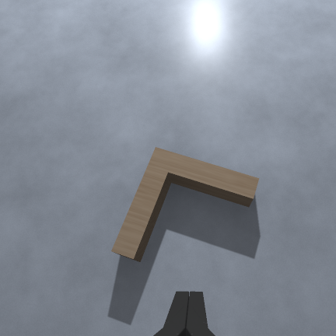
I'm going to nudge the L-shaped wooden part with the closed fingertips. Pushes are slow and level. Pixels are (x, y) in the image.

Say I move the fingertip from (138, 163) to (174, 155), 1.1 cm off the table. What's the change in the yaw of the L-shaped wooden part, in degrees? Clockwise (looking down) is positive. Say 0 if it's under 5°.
17
